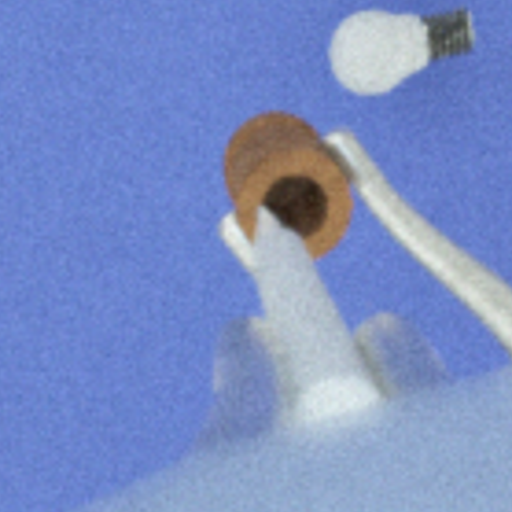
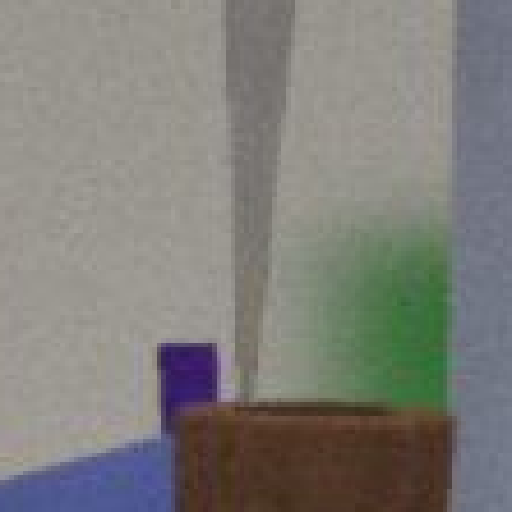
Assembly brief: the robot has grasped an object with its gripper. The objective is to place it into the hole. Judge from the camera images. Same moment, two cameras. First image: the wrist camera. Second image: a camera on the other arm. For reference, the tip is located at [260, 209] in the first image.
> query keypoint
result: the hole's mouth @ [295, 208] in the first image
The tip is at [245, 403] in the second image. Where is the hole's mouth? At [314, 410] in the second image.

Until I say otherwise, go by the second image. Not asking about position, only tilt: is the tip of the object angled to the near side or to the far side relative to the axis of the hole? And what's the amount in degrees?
0°
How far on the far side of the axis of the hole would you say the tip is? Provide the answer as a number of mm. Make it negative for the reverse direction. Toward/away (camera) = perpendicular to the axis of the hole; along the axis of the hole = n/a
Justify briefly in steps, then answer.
The second image: tip at [245, 403], hole at [314, 410]
The first image: tip at [260, 209], hole at [295, 208]
Let g be the gap along the axis, d the offset away from the second image's camera, and s the offset to the right in the second image
s ≈ -5.7 mm
In the second image it looks 0.4 mm out along the axis: 1.0 g + 0.07 d = 0.4
In the first image it looks -2.7 mm out along the axis: 0.21 g - 0.97 d - 0.13 s = -2.7
Solving: g = 0.1 mm, d = 3.6 mm
Final answer: +3.6
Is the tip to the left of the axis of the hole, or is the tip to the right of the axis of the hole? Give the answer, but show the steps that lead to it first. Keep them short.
Tip at [245, 403], hole at [314, 410]
Gap along the axis ≈ 0.2 mm
Pushed straight in, it lands at [245, 405]
Its miss has a component of 68.8 px left
Scale that way ≈ 12.15 px/mm
Offset = 68.8 / 12.15 = 5.7 mm
Final answer: Left
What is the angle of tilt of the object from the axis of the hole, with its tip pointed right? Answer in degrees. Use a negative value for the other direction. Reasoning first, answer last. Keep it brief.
Tip at [245, 403]
20 mm back along its center line: [255, 137]
If it were straight, that would be at [251, 137]
The difference has a component of 4.0 px right
At about 12.83 px/mm, that's 4.0 / 12.83 = 0.3 mm
Its back end leans asin(0.3 / 20) = 1° that way, so its tip points left
Final answer: -1
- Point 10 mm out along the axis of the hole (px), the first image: [299, 218]
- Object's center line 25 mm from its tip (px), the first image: [270, 235]
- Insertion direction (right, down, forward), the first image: [-0.03, -0.35, 0.93]
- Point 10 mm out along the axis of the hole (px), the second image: [319, 277]
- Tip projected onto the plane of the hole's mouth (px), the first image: [260, 208]
